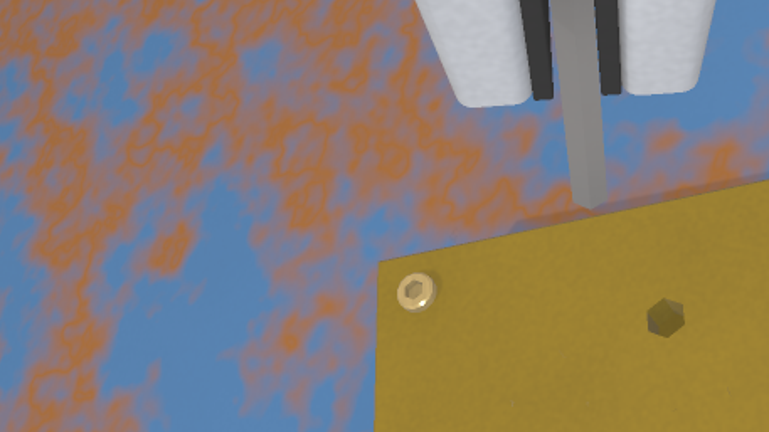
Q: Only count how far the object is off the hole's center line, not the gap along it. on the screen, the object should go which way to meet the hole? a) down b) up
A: a
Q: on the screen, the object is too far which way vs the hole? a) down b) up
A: b
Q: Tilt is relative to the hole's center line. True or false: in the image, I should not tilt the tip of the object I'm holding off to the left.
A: True
